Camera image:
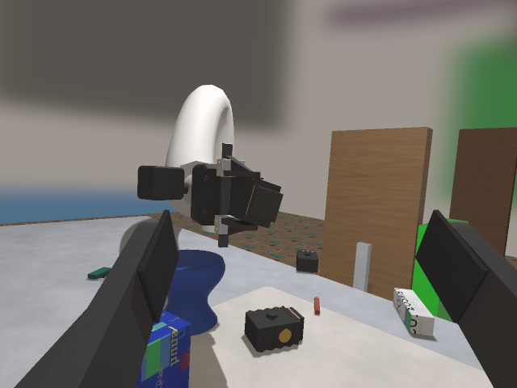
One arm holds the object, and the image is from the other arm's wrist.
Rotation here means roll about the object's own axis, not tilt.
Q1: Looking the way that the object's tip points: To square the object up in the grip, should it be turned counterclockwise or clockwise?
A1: Clockwise
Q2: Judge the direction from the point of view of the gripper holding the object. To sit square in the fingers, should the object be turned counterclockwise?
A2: No
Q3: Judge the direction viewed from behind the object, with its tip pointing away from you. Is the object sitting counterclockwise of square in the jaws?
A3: Yes
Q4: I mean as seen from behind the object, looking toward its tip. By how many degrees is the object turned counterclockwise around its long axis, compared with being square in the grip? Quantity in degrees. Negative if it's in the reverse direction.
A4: 15
